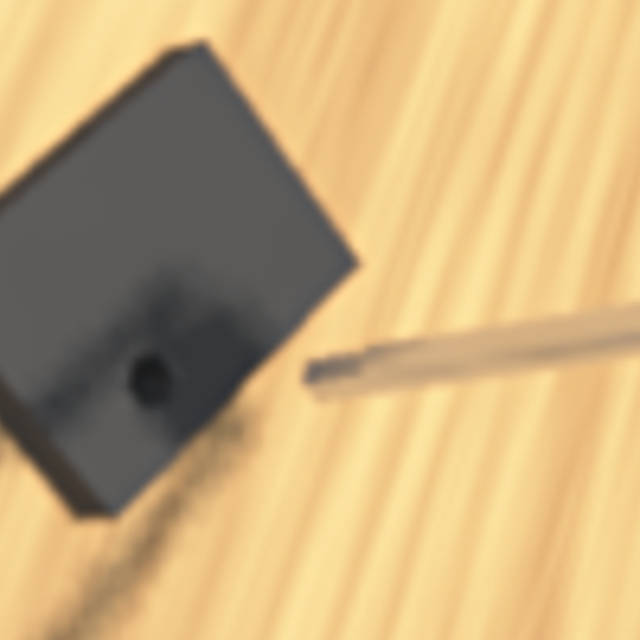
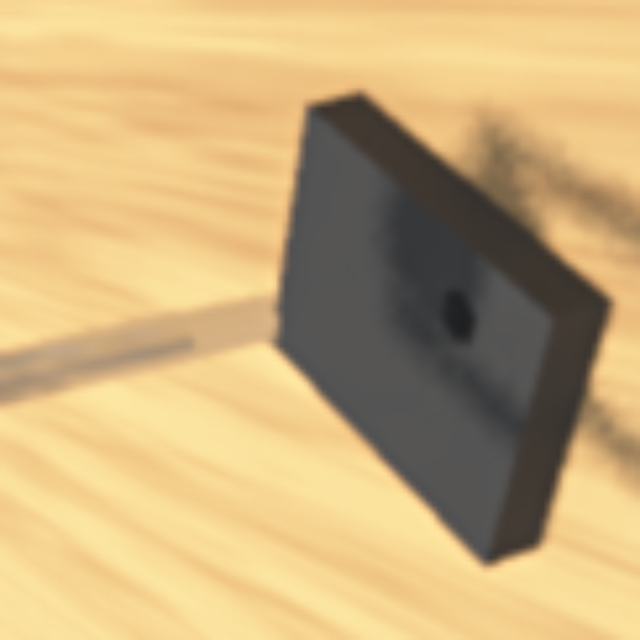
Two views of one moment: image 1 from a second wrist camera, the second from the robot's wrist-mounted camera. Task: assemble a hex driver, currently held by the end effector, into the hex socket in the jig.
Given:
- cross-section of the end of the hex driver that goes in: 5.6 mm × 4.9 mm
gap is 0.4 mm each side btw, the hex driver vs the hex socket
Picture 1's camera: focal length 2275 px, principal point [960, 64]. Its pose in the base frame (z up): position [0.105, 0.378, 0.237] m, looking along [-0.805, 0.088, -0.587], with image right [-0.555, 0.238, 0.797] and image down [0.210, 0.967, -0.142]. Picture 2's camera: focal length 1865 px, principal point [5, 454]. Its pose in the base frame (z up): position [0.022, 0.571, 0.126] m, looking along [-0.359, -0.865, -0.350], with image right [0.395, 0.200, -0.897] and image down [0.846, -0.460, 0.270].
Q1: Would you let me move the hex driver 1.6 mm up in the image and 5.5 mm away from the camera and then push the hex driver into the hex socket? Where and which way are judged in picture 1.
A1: Not yet. That move goes the wrong way. Swing the hex driver's back end 2° down in the image and 3° towards the camera, pivoting on its tip. Twist it 3° clockwise, as seen from its back end. Shift the hex driver 1.6 mm up in the image and 5.5 mm towards the camera. Then slide it straight in.
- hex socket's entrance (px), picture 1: [152, 380]
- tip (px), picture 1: [318, 378]
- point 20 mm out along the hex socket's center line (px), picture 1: [262, 369]
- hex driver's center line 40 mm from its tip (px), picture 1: [588, 337]
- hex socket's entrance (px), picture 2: [455, 317]
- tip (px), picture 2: [267, 316]
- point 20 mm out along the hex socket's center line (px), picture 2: [298, 364]
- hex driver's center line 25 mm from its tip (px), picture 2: [45, 368]
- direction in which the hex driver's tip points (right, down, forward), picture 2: [0.92, -0.23, 0.31]
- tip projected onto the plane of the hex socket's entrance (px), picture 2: [444, 264]
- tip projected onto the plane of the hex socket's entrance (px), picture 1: [195, 390]
